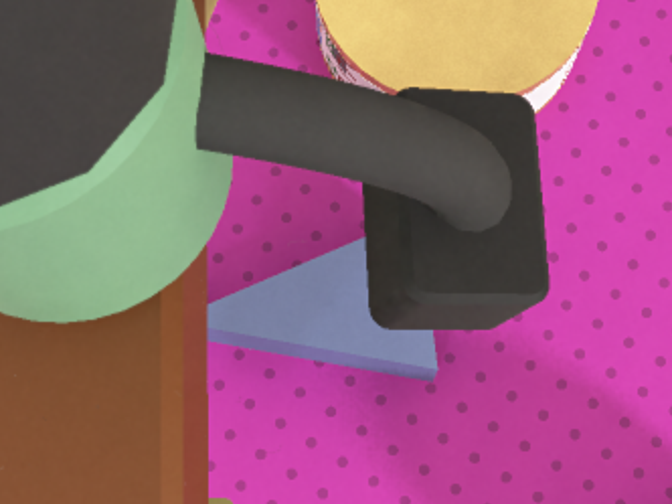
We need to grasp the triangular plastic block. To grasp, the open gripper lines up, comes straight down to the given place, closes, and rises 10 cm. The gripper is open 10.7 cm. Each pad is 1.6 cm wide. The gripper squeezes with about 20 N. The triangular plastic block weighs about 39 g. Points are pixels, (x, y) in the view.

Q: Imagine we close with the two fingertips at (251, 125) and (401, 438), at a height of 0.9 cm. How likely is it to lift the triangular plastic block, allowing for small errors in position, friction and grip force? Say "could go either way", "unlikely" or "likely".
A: likely
